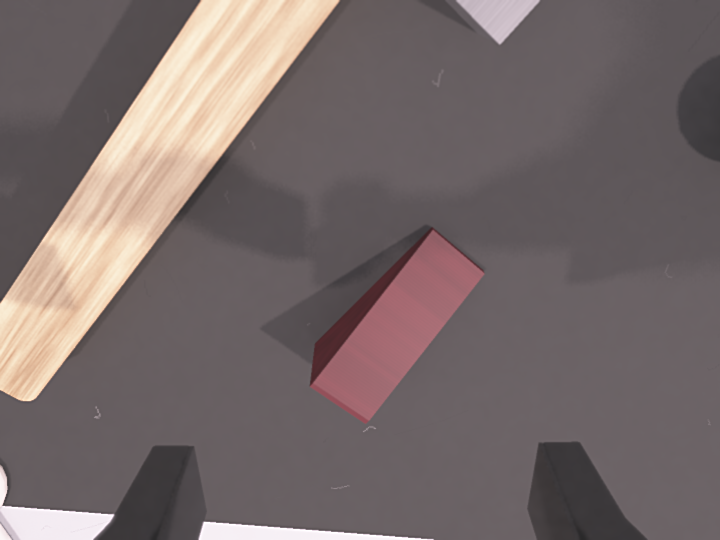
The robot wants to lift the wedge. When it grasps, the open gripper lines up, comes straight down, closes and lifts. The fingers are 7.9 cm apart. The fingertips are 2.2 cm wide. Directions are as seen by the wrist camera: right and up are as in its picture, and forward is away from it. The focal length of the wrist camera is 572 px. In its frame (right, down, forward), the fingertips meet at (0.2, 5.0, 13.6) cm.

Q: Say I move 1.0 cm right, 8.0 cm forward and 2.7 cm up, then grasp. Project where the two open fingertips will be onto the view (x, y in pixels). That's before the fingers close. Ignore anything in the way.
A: (285, 330) and (494, 328)

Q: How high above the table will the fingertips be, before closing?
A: 0.5 cm

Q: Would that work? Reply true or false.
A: true
